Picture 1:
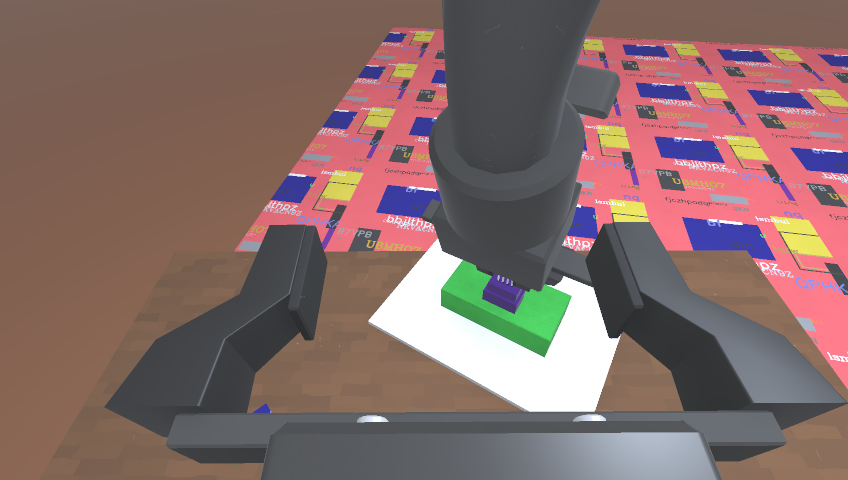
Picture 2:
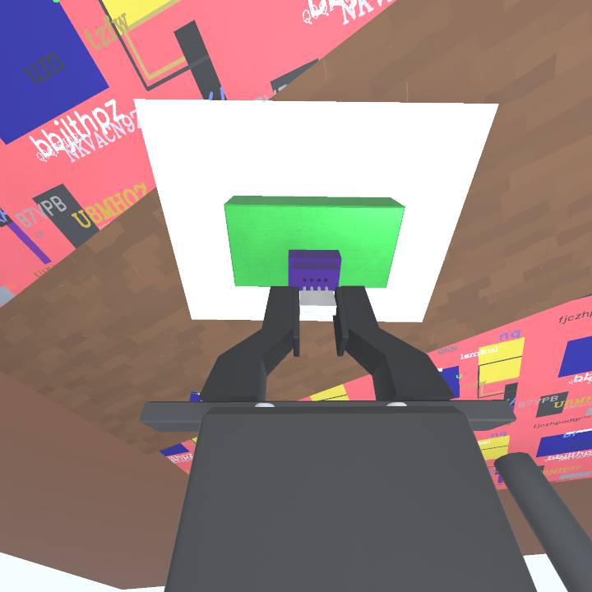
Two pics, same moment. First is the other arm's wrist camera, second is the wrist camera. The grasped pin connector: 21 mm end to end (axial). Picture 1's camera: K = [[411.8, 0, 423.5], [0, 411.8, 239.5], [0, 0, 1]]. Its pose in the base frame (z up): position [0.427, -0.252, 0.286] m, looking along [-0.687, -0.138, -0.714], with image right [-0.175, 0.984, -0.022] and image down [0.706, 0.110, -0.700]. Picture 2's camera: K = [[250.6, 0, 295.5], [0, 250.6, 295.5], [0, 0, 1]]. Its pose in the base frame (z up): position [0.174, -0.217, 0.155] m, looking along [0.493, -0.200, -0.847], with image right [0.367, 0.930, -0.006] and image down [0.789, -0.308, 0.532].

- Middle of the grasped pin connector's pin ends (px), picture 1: (504, 282)
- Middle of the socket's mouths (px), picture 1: (505, 283)
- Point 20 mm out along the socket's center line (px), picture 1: (509, 265)
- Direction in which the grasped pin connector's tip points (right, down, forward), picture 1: [-0.01, 0.75, 0.66]
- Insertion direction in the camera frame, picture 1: [0.02, 0.70, 0.71]
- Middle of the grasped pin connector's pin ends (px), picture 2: (315, 287)
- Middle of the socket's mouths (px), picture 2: (315, 280)
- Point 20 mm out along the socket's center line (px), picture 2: (317, 303)
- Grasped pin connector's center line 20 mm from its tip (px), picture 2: (317, 309)
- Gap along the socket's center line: 3.4 mm
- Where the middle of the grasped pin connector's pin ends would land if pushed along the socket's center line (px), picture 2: (314, 284)
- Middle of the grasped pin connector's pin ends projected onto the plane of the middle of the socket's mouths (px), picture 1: (504, 285)
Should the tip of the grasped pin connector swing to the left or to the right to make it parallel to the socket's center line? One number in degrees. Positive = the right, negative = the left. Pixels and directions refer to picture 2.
0
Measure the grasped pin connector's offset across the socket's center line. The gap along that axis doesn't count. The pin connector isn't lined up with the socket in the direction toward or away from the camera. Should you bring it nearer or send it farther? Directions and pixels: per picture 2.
Nearer
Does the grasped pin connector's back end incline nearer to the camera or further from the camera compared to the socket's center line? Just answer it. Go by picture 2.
Nearer
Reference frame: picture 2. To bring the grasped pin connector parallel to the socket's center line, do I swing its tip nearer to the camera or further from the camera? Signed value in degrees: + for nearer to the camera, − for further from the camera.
5
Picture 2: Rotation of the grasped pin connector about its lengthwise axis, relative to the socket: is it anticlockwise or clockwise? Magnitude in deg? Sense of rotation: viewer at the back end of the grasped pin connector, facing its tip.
Anticlockwise, 1°
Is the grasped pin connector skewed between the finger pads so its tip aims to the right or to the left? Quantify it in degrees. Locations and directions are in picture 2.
Right, 1°
